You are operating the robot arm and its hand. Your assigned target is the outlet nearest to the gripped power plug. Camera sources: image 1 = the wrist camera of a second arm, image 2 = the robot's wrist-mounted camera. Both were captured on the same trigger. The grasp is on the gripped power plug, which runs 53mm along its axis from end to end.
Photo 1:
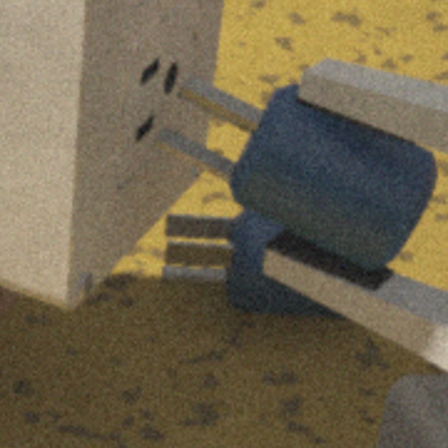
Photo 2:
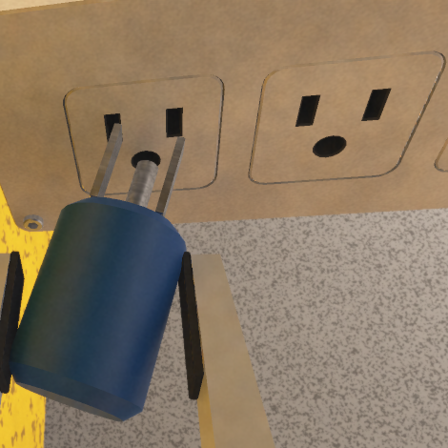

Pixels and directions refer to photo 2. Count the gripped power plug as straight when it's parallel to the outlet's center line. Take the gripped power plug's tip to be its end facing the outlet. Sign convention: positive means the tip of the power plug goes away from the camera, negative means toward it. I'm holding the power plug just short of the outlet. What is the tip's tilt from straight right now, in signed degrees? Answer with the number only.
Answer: -12
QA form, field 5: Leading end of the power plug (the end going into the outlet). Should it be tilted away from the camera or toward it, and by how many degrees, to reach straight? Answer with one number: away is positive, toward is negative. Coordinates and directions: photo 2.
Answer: 12°
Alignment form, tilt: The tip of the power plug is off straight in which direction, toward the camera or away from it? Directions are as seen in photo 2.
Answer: The tip is off straight by 12° toward the camera.
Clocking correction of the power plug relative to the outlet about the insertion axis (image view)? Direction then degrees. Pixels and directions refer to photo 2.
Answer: CCW 5 deg
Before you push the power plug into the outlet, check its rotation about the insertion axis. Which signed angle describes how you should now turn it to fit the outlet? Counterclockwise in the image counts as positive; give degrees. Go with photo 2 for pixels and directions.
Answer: +5°
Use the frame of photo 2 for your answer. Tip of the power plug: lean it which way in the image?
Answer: Left
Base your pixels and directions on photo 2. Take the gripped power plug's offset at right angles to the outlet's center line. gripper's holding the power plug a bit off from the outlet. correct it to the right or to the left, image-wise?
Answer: to the left
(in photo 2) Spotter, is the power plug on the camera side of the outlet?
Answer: Yes
